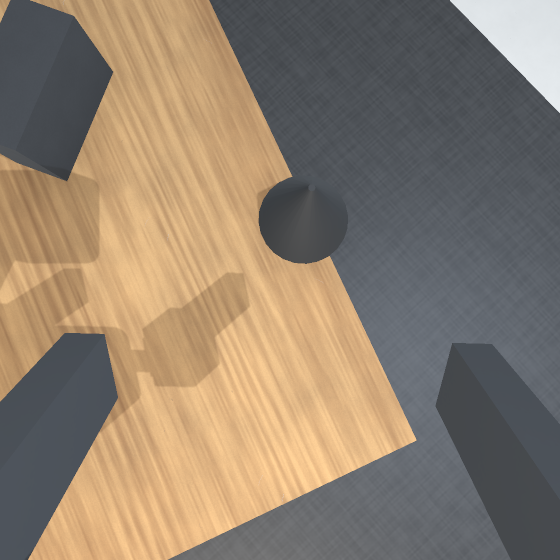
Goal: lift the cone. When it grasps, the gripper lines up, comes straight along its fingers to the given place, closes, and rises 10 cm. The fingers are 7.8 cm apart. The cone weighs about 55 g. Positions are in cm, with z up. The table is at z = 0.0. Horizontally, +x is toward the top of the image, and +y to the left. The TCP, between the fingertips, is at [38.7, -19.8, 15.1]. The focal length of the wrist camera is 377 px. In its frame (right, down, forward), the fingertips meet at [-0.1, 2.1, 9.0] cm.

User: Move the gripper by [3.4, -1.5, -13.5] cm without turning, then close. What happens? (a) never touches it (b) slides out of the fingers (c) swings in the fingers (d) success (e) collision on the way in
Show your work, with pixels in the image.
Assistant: Open fingertips: [239, 273] and [368, 276]
Their height above the table: 1.6 cm
Way in: clear.
Between the pads: nothing. They close 1.1 cm short of it.
Answer: a

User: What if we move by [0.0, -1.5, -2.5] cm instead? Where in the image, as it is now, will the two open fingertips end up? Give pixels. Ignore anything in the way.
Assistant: [200, 351] and [456, 358]

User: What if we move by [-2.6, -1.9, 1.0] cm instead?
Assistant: [179, 497] and [557, 506]
